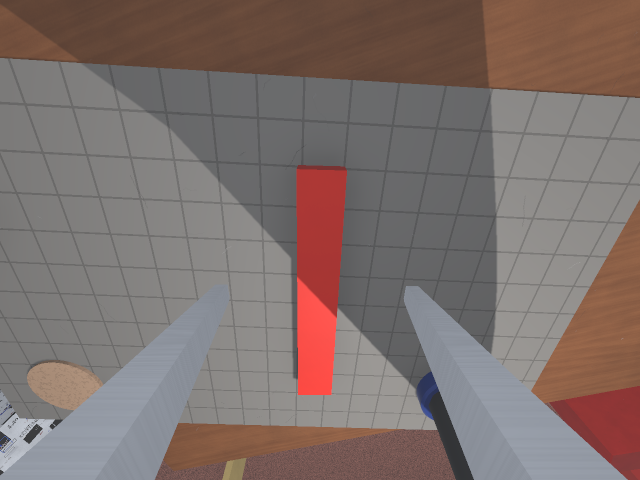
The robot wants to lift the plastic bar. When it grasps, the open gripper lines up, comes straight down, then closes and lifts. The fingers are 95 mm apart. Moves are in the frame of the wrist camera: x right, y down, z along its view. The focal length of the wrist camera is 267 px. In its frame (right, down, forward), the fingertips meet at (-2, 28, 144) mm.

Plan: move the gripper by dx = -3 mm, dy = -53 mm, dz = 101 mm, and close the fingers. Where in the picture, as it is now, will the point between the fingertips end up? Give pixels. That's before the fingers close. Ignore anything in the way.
(315, 212)

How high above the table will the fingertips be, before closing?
3 mm

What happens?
It's held firmly, and lifts cleanly.

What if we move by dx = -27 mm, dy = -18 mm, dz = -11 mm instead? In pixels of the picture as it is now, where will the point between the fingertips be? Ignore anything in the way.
(263, 259)

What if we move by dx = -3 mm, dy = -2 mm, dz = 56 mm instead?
(313, 274)

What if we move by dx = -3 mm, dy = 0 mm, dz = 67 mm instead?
(313, 275)

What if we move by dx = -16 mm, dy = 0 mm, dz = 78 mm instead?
(299, 273)
